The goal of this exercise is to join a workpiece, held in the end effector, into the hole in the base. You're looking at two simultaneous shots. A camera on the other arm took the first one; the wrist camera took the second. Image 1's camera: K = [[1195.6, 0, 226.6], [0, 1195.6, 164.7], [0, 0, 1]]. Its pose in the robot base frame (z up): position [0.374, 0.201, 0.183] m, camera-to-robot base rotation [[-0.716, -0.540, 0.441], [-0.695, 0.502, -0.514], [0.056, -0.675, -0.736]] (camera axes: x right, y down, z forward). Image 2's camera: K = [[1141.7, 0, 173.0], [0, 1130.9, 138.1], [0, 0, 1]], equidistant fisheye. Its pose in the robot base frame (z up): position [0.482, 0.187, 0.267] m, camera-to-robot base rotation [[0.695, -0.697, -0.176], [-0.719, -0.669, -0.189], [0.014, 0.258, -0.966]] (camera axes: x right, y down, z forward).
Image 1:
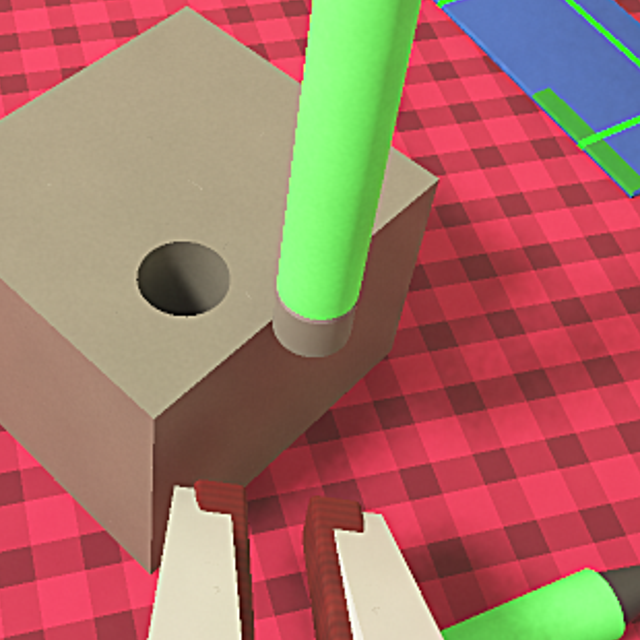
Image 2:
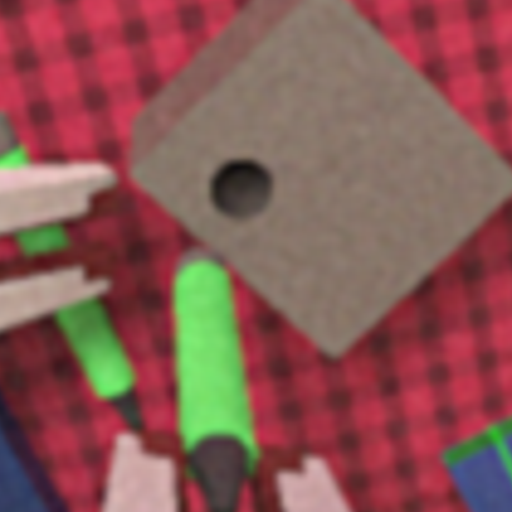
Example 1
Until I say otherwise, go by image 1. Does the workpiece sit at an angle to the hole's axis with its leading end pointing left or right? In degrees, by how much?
0.6 degrees right

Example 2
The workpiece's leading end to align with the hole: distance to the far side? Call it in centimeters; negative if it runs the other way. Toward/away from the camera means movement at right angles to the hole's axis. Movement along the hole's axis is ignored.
0.62

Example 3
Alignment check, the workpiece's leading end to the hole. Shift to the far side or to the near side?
Far side
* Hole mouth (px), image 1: x=183, y=277
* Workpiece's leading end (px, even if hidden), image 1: x=311, y=328
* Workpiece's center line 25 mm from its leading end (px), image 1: x=331, y=210
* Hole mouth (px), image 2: x=241, y=189
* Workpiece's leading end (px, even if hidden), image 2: x=201, y=270
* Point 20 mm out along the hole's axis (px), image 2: x=249, y=221
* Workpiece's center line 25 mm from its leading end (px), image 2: x=205, y=318
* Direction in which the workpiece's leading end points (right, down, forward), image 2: [-0.01, -0.25, 0.97]
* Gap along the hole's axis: 0.02 cm
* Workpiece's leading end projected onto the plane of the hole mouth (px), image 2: x=201, y=270
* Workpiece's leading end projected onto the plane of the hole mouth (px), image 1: x=310, y=329

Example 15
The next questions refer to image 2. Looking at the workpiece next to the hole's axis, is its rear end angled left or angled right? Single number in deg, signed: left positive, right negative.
0.0
